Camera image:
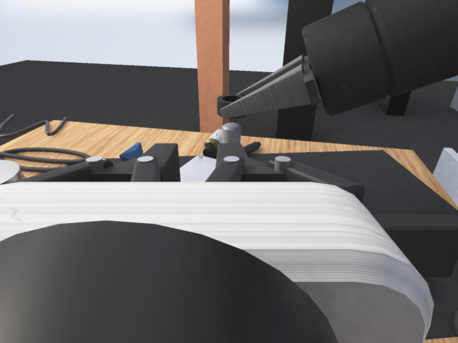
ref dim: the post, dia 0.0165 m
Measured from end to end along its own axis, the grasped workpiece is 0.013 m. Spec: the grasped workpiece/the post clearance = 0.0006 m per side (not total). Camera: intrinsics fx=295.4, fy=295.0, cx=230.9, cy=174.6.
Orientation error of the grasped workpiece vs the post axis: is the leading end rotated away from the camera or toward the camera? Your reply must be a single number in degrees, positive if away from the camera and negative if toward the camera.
0

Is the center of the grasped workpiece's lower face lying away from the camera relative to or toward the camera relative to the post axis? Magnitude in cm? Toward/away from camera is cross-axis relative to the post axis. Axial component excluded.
Can't tell exactly from this view: probably between 0.60 cm toward and 0.50 cm away. A closer look or another angle would help.
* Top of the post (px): [231, 125]
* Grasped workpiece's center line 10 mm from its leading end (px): [232, 102]
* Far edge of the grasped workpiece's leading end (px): [232, 108]
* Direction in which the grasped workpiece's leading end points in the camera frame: [-0.02, 0.86, 0.51]
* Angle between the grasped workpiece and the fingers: 65 deg
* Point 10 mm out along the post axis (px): [231, 114]
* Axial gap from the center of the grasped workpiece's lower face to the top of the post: 1.06 cm
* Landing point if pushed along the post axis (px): [232, 125]
